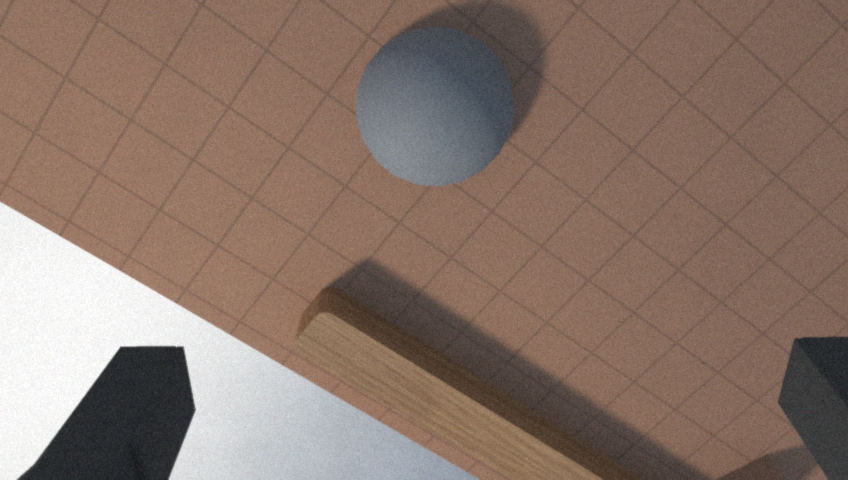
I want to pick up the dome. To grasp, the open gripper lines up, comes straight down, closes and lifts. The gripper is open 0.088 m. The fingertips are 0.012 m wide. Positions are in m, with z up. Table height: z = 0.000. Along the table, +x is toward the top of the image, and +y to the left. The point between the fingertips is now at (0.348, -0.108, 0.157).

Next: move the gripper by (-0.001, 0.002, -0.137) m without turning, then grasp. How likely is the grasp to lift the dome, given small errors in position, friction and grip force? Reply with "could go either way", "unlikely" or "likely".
unlikely

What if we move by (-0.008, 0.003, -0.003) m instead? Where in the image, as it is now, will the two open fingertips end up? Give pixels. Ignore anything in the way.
(186, 407) and (748, 399)

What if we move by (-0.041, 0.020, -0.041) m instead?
(173, 414) and (571, 408)
